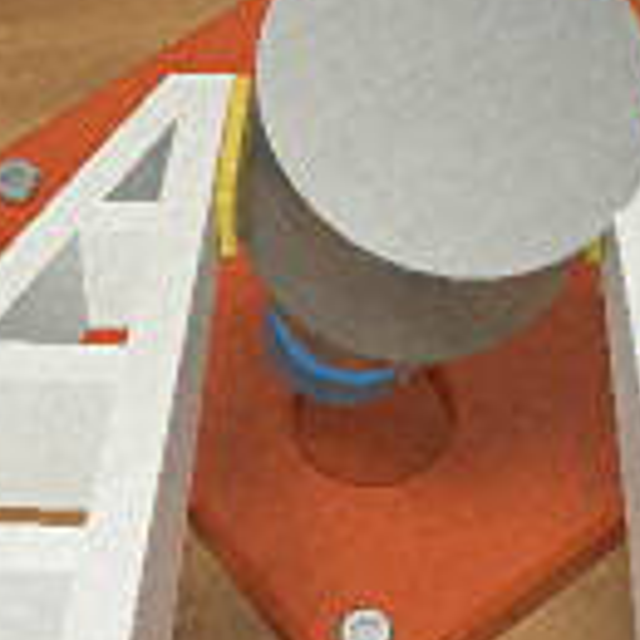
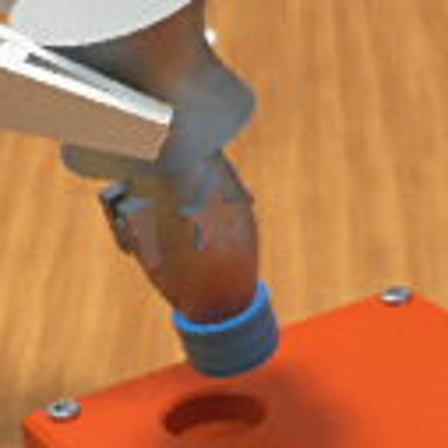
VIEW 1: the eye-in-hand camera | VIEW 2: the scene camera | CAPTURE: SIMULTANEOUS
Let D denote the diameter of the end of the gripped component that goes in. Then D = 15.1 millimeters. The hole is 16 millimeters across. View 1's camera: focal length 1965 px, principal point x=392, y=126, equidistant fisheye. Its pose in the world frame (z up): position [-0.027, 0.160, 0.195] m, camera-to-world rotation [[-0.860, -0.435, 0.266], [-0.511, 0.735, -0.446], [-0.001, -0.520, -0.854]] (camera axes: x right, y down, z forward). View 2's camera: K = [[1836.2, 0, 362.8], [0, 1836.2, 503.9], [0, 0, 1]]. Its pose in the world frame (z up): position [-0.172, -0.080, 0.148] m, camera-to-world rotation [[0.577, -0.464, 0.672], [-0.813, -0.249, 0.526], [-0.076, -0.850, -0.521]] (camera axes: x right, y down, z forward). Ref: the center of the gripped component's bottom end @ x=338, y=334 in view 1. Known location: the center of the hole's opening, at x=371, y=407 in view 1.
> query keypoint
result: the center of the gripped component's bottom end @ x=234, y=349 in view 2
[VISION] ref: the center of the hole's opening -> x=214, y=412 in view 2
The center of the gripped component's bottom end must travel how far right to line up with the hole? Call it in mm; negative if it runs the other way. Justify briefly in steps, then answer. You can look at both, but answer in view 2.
Tip at x=234, y=349, hole at x=214, y=412
Gap along the axis ≈ 9.4 mm
Pushed straight in, it lands at x=241, y=402
Its miss has a component of 27.8 px right
Scale that way ≈ 6.38 px/mm
Offset = 27.8 / 6.38 = 4.4 mm
Final answer: -4.4
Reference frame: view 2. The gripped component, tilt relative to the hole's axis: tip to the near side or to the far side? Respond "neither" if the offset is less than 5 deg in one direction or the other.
far side
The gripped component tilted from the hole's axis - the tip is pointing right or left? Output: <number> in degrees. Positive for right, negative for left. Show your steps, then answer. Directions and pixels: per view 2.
Tip at x=234, y=349
50 mm back along its center line: x=135, y=61
If it were straight, that would be at x=194, y=31
The difference has a component of 62.2 px left
At about 7.2 px/mm, that's 62.2 / 7.2 = 8.6 mm
Its top leans asin(8.6 / 50) = 10° that way, so its tip points right
Final answer: 10
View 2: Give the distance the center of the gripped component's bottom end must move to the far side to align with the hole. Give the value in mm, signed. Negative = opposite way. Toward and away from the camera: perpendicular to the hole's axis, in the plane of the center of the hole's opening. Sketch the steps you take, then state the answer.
View 2: tip at x=234, y=349, hole at x=214, y=412
View 1: tip at x=338, y=334, hole at x=371, y=407
Let g be the gap along the axis, d the offset away from view 2's camera, and s the offset to the right in view 2
s ≈ 4.4 mm
In view 2 it looks 9.4 mm out along the axis: 0.88 g + 0.47 d = 9.4
In view 1 it looks -3.0 mm across the axis (right is positive): -0.98 d - 0.17 s = -3.0
Solving: g = 9.5 mm, d = 2.3 mm
Final answer: -2.3
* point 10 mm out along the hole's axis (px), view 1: x=370, y=367
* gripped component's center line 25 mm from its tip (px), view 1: x=379, y=250
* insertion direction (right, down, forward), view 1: [0.00, 0.52, 0.85]
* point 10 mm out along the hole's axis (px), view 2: x=206, y=355
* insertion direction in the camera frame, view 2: [0.08, 0.85, 0.52]
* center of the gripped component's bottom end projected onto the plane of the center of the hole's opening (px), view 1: x=341, y=373
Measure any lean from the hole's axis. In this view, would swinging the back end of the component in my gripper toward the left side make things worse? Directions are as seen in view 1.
No
